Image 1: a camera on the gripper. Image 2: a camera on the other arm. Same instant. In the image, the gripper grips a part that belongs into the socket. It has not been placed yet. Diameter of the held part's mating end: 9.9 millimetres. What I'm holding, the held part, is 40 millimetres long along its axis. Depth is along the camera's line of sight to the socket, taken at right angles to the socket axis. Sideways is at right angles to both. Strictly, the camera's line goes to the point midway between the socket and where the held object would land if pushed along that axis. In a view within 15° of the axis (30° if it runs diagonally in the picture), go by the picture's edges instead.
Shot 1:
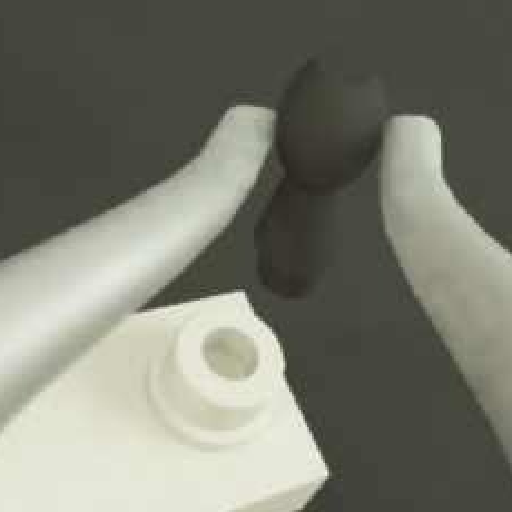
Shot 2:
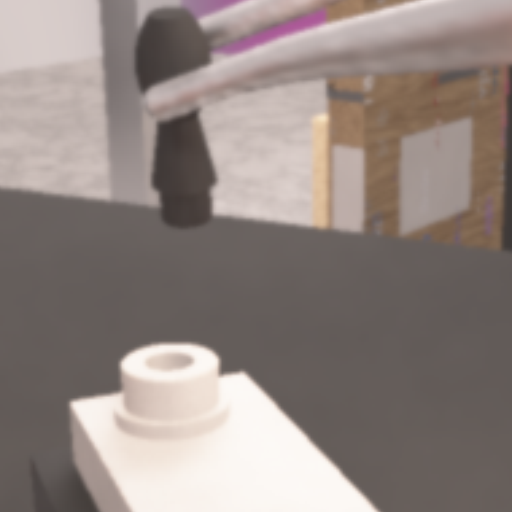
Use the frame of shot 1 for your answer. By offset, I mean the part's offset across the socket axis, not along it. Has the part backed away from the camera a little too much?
No
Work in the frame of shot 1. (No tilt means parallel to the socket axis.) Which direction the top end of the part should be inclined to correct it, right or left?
It should be inclined to the right.
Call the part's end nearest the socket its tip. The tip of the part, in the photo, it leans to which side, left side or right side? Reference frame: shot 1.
right
